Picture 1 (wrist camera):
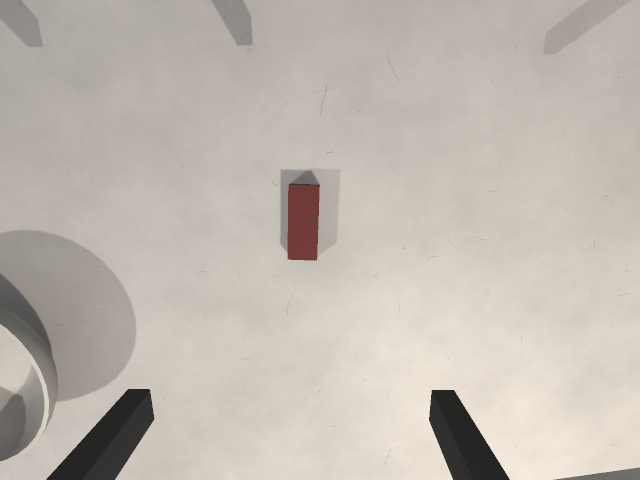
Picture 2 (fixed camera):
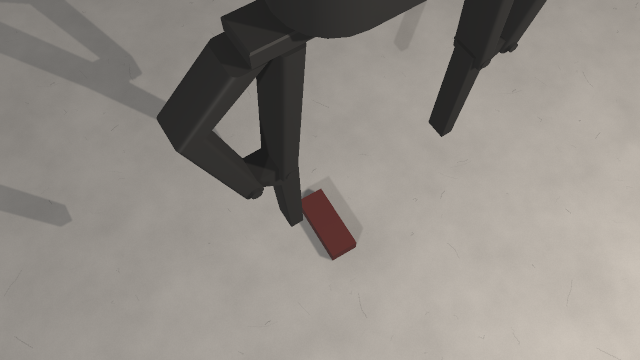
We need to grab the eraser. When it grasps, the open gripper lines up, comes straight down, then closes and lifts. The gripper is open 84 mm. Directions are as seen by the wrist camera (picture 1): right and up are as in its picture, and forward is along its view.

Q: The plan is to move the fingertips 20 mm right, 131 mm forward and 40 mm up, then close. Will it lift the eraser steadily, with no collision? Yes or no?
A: No
